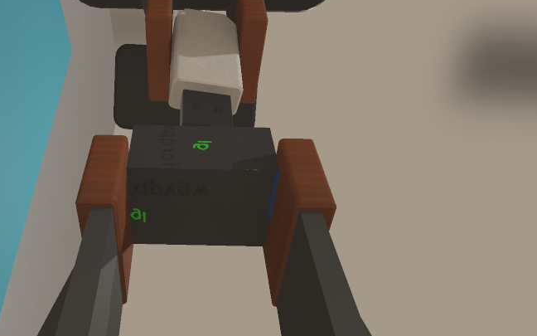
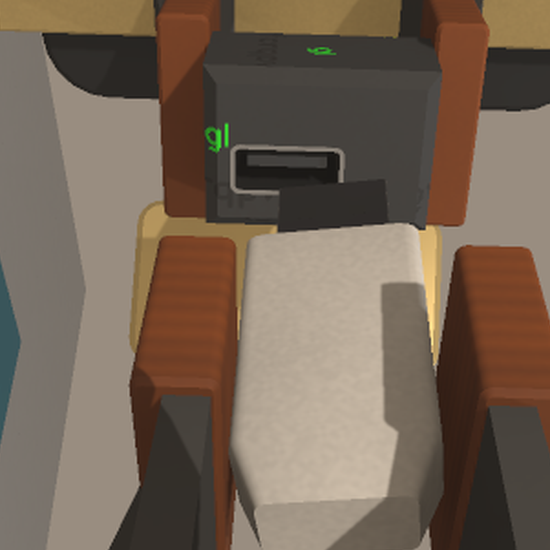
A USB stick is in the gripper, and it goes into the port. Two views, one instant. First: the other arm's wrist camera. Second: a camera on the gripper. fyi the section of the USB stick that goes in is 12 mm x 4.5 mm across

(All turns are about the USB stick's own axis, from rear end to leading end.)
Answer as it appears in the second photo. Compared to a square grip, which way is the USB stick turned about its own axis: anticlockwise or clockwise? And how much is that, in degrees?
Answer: 8 degrees anticlockwise
